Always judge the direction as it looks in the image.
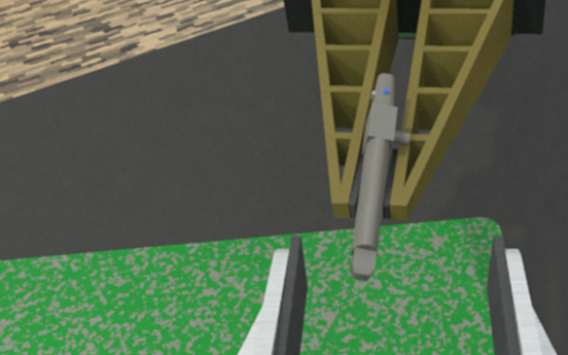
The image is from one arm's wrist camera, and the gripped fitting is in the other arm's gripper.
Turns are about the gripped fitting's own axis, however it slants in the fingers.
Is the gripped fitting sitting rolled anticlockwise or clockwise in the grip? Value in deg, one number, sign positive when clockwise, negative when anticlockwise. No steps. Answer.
17
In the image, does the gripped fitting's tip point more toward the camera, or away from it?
Toward
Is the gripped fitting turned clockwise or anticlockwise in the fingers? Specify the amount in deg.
Clockwise, 17°
